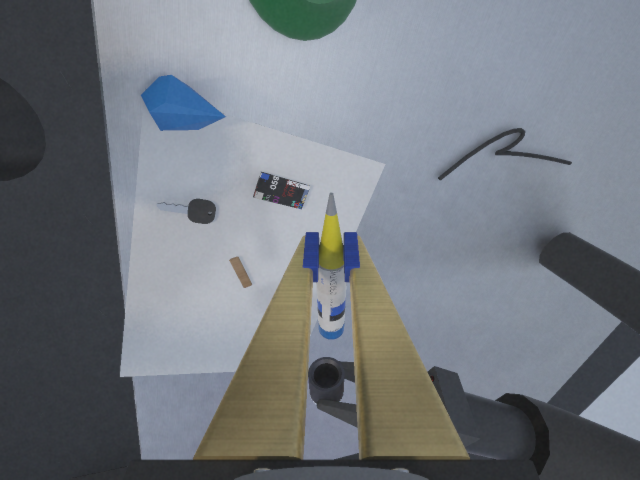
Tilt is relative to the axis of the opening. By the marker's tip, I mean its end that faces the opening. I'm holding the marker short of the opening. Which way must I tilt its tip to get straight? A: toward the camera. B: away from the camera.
A
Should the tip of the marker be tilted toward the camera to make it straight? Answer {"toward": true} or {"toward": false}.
{"toward": true}
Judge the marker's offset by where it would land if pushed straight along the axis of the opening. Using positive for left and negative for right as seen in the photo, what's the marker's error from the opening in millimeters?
-4.1 mm
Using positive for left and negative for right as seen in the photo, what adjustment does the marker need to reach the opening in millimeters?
+4.1 mm
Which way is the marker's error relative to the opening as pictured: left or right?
Right
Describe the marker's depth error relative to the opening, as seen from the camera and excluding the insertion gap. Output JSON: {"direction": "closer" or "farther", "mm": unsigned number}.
{"direction": "farther", "mm": 15.1}
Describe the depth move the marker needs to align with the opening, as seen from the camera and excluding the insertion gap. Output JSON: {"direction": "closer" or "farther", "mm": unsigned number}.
{"direction": "closer", "mm": 15.1}
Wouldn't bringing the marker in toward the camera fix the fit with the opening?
Yes
